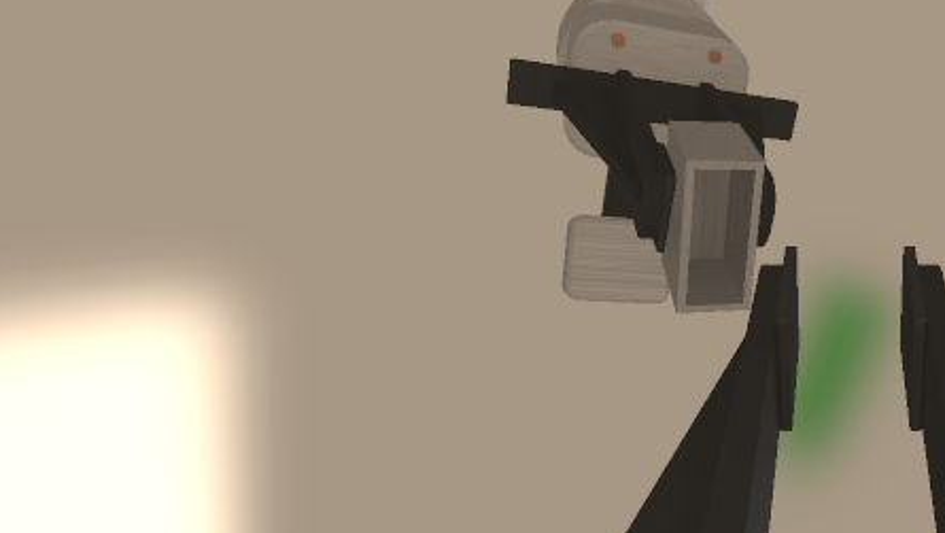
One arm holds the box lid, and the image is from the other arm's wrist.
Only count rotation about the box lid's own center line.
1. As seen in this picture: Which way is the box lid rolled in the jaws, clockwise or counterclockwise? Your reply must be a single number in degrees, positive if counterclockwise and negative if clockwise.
6
